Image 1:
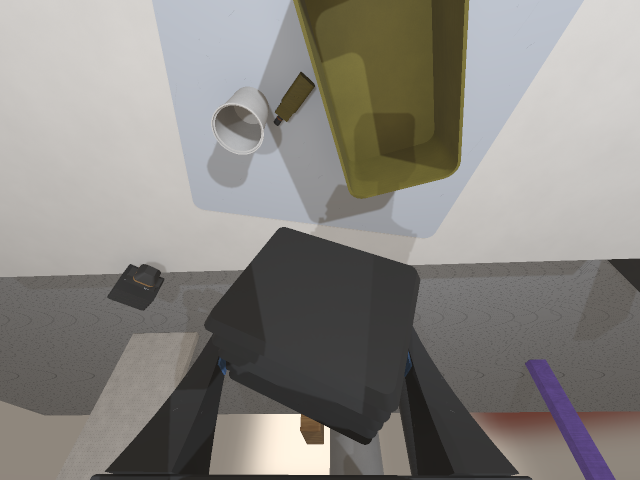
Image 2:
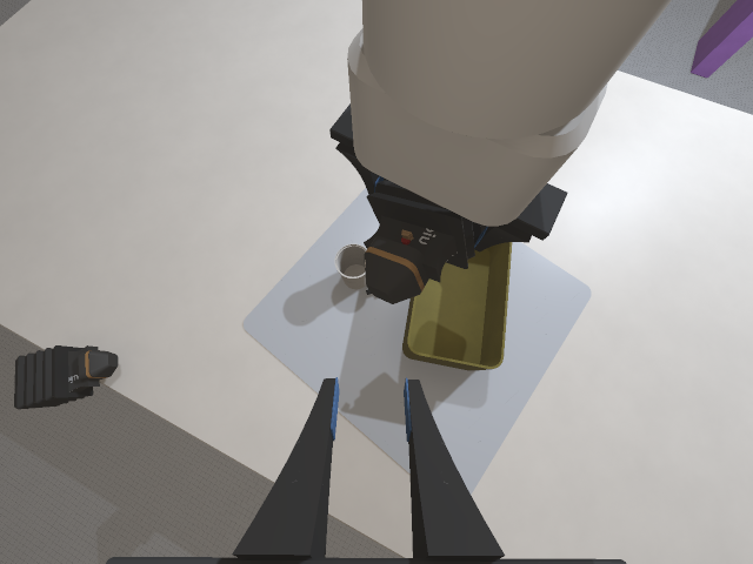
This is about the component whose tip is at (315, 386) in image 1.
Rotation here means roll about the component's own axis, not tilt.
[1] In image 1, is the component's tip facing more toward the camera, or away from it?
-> Away
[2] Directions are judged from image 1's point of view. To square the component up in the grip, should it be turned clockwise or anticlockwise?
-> Anticlockwise
